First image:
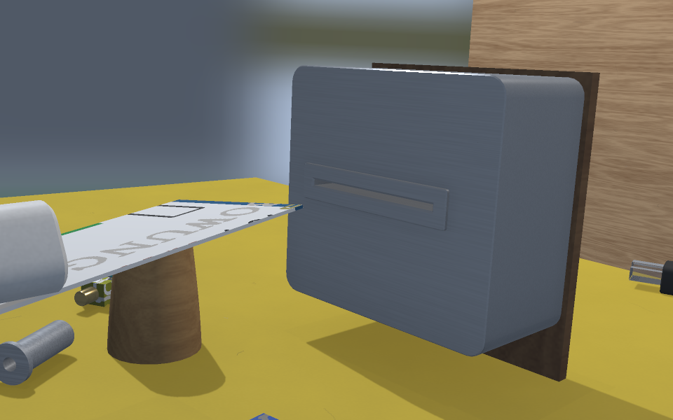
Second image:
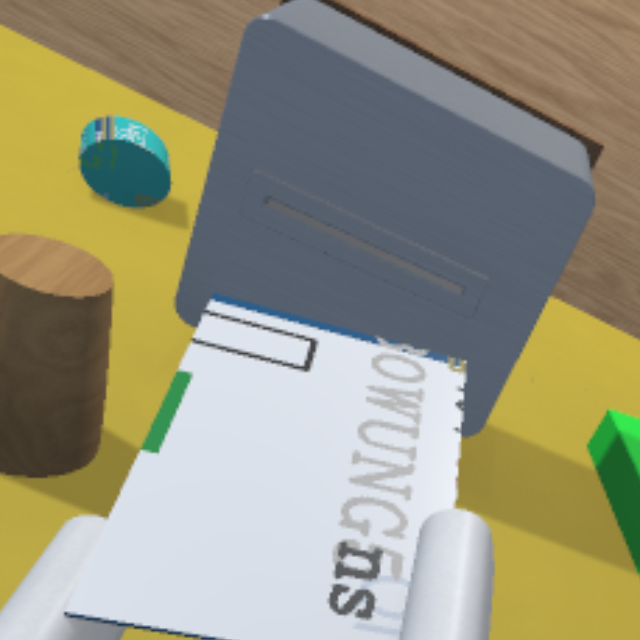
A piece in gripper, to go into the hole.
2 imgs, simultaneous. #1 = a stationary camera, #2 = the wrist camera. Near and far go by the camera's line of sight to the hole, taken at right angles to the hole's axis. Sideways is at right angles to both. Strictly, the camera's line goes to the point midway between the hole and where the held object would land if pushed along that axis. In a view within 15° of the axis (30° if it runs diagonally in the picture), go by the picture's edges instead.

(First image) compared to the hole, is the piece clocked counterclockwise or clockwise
counterclockwise

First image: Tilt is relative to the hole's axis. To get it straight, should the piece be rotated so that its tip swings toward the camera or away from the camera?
Toward the camera

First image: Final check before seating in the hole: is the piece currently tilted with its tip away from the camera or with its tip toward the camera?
It is tilted with its tip 3° away from the camera.

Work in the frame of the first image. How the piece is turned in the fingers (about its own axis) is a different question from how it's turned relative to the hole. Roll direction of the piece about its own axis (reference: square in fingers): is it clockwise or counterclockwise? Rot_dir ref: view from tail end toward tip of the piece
Clockwise

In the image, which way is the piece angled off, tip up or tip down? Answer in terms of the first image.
Tip up

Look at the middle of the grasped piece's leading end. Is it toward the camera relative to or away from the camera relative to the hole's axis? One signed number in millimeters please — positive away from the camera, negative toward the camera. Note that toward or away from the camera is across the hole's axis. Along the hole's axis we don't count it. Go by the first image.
-3.6

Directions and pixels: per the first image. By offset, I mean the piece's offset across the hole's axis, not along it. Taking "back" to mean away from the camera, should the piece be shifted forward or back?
back
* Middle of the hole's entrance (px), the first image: (367, 194)
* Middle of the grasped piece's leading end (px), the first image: (235, 203)
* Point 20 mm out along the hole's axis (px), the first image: (323, 199)
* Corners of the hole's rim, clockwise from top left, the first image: (313, 179), (431, 204), (430, 211), (313, 185)
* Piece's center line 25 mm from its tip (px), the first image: (162, 226)
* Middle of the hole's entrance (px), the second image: (367, 248)
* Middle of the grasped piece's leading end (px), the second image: (344, 329)
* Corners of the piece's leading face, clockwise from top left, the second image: (220, 294), (460, 359), (459, 362), (220, 297)
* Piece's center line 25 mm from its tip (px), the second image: (326, 399)
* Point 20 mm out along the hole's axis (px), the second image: (354, 275)
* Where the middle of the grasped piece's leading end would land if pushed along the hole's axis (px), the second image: (381, 244)
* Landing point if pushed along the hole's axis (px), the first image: (374, 187)
